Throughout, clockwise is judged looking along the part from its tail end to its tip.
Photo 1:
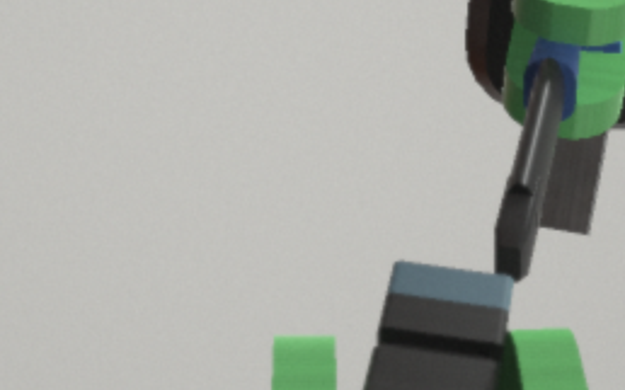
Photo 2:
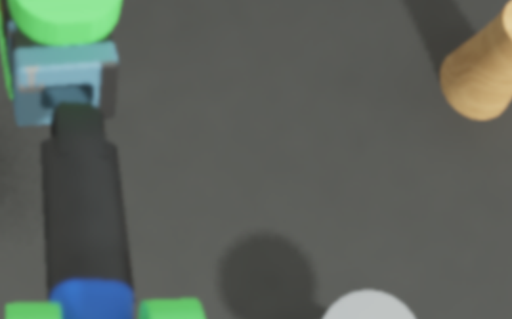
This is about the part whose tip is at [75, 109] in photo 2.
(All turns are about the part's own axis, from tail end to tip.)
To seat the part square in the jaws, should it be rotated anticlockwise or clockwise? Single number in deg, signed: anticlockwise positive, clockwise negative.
6

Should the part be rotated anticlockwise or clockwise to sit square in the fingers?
anticlockwise
